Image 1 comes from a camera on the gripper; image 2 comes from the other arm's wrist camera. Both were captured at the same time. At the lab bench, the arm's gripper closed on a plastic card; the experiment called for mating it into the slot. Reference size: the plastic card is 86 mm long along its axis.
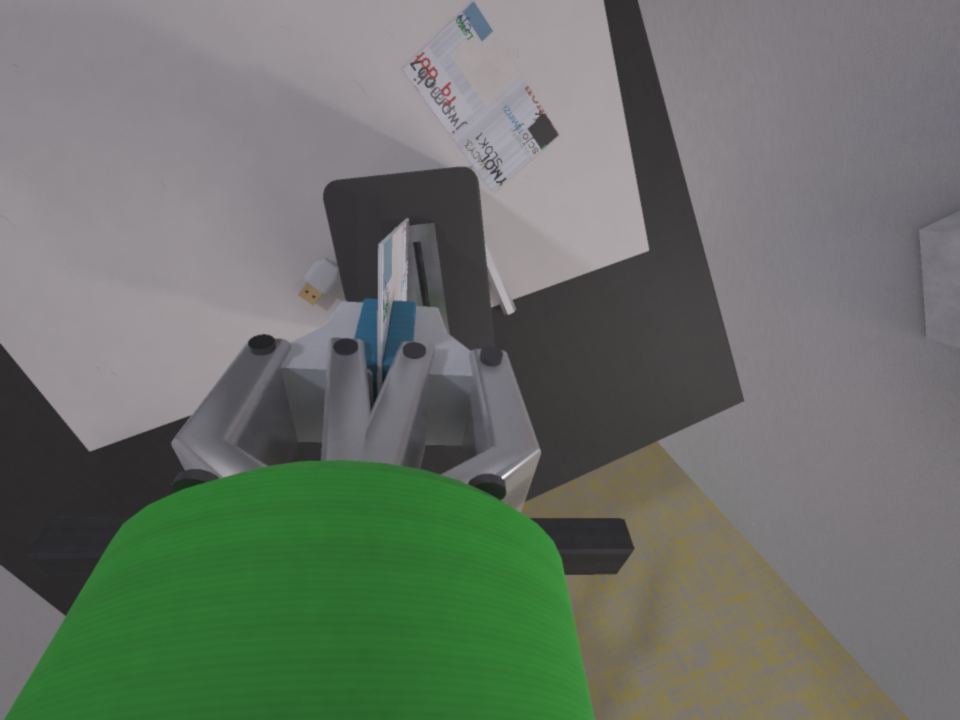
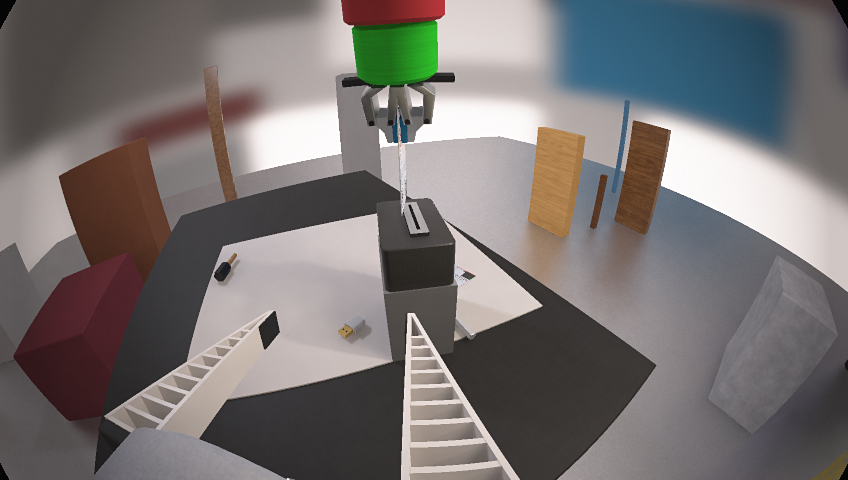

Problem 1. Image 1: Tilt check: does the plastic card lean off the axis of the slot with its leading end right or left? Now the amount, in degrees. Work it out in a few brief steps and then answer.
Leading end at (405, 293)
50 mm back along its center line: (394, 332)
If it were straight, that would be at (394, 332)
The difference has a component of 0.0 px left
At about 3.74 px/mm, that's 0.0 / 3.74 = 0.0 mm
Its rear end leans asin(0.0 / 50) = 0° that way
=> 0°

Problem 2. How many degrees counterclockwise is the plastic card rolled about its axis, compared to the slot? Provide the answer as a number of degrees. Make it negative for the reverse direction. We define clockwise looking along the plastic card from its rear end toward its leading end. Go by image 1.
-11

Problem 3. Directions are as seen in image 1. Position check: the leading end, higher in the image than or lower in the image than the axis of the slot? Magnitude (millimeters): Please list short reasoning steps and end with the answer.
Leading end at (405, 293), slot at (427, 312)
Gap along the axis ≈ 8.3 mm
Pushed straight in, it lands at (406, 288)
Its miss has a component of 24.2 px up in the image
Scale that way ≈ 2.46 px/mm
Offset = 24.2 / 2.46 = 9.8 mm
=> higher, 9.8 mm

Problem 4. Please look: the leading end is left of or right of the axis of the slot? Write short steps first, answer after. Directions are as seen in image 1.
Leading end at (405, 293), slot at (427, 312)
Gap along the axis ≈ 8.3 mm
Pushed straight in, it lands at (406, 288)
Its miss has a component of 19.6 px left
Scale that way ≈ 2.52 px/mm
Offset = 19.6 / 2.52 = 7.8 mm
=> left

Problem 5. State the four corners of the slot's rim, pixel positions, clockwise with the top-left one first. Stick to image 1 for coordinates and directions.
(412, 242), (420, 241), (440, 375), (433, 376)

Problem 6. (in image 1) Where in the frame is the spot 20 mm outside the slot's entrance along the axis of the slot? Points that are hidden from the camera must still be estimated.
(426, 326)

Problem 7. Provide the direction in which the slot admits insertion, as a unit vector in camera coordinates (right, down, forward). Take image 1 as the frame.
[-0.10, -0.36, 0.93]

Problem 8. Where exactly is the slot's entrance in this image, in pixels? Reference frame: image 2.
(413, 215)

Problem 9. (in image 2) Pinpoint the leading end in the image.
(404, 203)

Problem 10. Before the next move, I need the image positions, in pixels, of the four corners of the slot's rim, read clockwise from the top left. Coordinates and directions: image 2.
(407, 204), (410, 204), (420, 229), (416, 229)

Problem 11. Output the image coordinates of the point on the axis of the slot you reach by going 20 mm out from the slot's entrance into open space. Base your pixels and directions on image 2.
(412, 194)

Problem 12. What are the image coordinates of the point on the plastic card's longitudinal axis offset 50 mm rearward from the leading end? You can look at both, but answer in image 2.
(402, 149)

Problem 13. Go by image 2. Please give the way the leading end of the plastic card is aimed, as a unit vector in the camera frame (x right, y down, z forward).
[0.01, 0.87, 0.49]

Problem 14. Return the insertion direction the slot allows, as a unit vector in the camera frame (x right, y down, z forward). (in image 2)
[0.01, 0.87, 0.49]

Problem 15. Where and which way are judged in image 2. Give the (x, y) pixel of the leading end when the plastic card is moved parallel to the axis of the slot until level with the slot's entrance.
(404, 212)
